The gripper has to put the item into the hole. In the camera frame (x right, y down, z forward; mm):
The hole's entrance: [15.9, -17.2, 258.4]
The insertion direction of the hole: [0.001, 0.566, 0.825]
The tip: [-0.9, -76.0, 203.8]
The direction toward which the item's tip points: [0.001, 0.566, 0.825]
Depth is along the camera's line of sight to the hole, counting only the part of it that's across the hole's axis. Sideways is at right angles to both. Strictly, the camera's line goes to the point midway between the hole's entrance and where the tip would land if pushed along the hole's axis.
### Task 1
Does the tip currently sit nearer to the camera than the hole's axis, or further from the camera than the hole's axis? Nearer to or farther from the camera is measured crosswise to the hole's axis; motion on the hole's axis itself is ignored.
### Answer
further
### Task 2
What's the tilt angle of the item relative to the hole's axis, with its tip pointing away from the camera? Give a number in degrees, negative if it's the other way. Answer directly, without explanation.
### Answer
0
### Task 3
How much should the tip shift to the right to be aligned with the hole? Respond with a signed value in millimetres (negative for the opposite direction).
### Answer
+18
